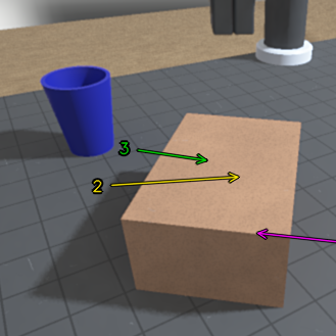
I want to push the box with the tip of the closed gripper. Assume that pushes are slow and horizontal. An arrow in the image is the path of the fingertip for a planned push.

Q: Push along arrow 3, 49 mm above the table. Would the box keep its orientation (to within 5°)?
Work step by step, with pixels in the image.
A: The push goes from [138, 150] to [205, 160].
In the image, it goes mostly right.
The center of mass is at [228, 196]. Projected to the push's height, it's at [227, 175].
The push's line passes above the center of mass.
Pushing right, above the center of mass, turns it clockwise.
Answer: No.
